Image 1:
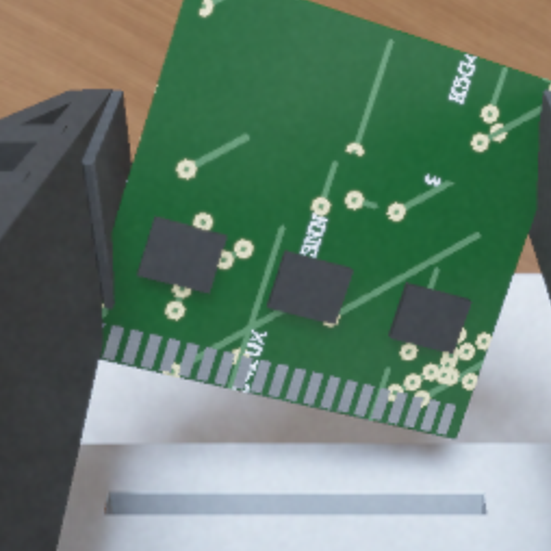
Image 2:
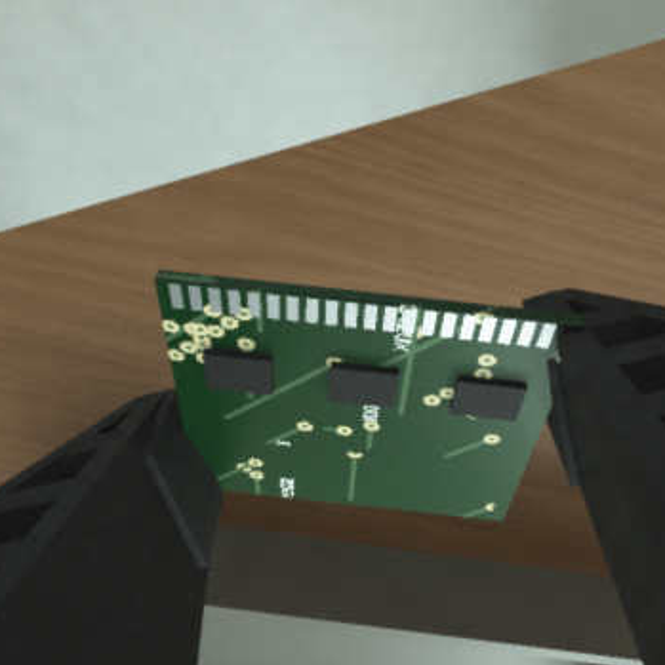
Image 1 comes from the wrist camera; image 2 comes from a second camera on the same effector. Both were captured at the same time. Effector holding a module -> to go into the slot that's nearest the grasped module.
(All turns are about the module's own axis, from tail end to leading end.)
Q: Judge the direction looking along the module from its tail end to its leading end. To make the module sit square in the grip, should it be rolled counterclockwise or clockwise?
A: Clockwise
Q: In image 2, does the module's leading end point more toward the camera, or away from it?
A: Toward
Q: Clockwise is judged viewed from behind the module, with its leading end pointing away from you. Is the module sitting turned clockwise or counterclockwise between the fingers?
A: Counterclockwise
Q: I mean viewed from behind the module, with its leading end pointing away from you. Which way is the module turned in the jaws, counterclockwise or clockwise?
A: Counterclockwise
